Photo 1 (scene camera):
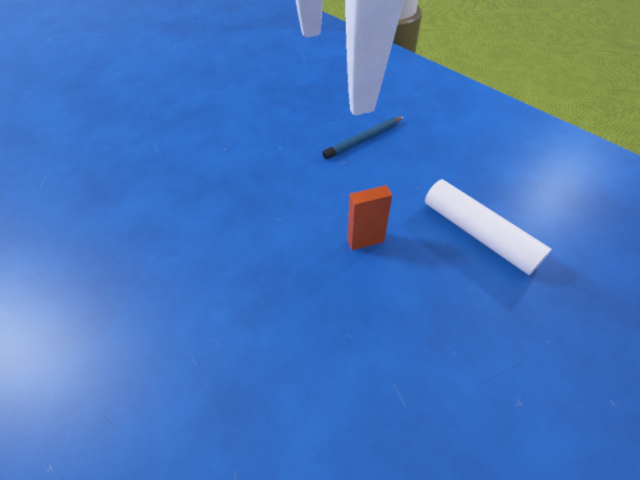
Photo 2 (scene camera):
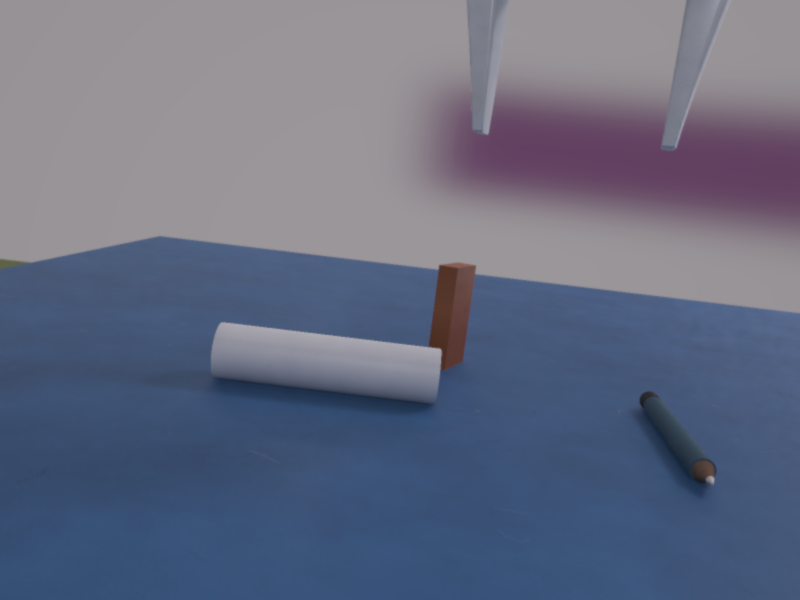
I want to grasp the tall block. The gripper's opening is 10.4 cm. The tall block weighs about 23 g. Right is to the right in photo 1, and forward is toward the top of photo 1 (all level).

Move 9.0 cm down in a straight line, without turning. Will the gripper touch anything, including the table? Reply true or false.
true
